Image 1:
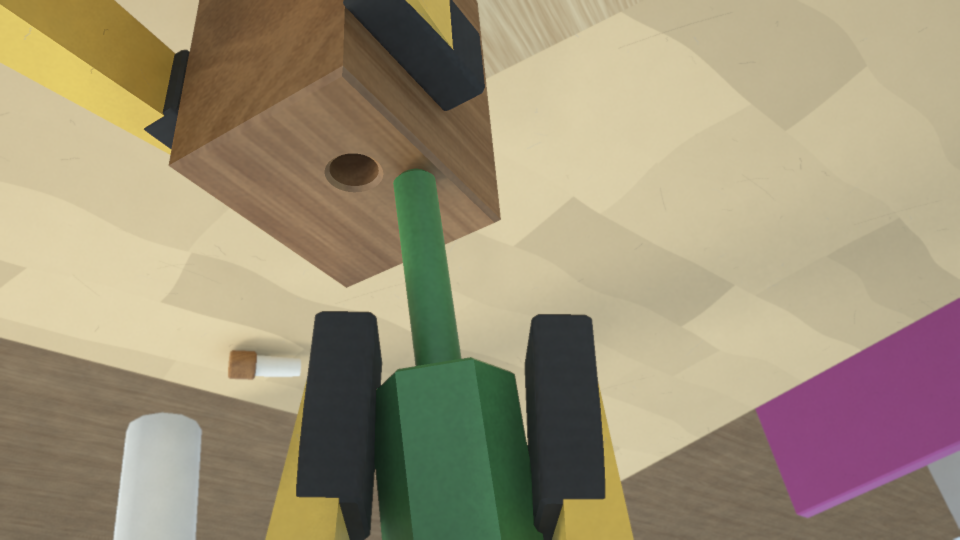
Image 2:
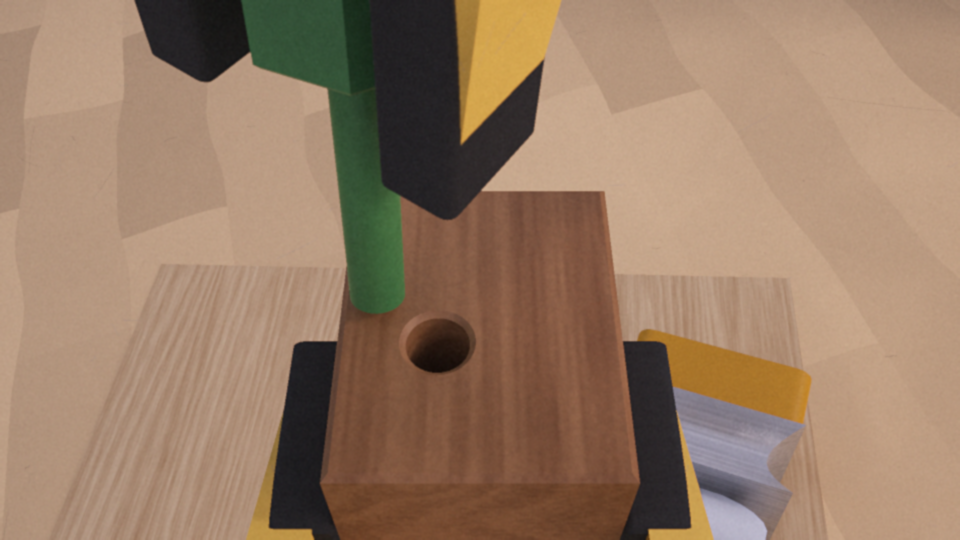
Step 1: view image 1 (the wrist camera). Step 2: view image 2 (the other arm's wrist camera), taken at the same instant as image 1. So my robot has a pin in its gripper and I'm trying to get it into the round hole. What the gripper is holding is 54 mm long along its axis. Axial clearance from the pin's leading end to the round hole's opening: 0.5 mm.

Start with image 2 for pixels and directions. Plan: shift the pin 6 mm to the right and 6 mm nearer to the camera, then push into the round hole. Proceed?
Not yet. Swing the pin's back end 3° to the left and 10° nearer to the camera, pivoting on its tip. Then make that move, and push it straight in.
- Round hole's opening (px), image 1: x=354, y=173
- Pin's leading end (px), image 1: x=413, y=176
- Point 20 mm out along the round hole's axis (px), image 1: x=351, y=292
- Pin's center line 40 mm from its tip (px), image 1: x=451, y=458
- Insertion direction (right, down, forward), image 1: [-0.07, -0.82, 0.57]
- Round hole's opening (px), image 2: x=437, y=341
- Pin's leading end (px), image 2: x=378, y=299
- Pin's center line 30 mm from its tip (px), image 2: x=357, y=46
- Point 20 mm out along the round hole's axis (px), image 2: x=428, y=217
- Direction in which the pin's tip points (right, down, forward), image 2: [-0.02, 0.74, 0.67]
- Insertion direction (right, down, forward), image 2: [0.00, 0.61, 0.79]
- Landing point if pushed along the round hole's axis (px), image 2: x=378, y=302
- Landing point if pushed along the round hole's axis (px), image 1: x=413, y=173
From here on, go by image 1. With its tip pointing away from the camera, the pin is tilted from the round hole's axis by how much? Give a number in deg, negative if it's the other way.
-9
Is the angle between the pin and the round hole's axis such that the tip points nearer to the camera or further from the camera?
Nearer
